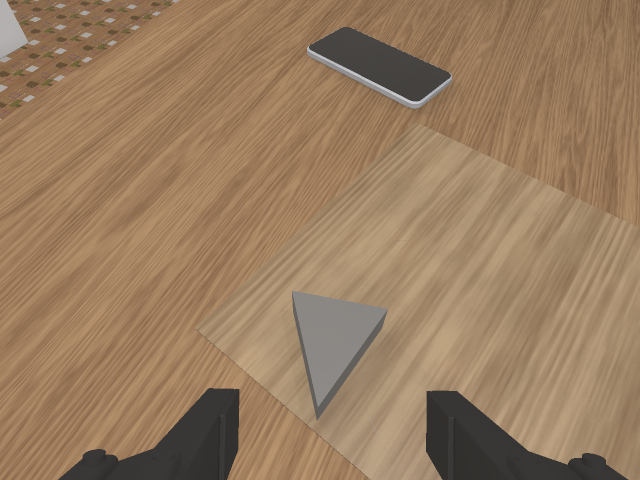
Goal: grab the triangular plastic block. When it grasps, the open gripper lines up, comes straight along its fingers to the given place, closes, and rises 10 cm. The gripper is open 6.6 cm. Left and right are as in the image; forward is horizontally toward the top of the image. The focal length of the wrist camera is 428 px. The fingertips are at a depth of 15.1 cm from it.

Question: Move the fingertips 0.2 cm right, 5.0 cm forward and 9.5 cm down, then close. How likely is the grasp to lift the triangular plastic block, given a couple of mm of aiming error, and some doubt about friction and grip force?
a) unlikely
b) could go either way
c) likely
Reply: b

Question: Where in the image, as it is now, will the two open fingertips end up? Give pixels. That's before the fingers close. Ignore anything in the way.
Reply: (272, 374) and (382, 375)

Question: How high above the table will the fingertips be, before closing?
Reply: 1.0 cm

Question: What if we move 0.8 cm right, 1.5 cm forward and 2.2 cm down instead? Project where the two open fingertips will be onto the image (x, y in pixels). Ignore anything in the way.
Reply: (269, 396) and (427, 398)

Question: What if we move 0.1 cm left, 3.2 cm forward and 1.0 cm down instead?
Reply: (249, 346) and (407, 348)

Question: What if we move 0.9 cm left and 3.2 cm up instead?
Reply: (193, 389) and (419, 391)

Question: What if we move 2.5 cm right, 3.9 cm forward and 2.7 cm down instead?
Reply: (310, 346) and (454, 348)
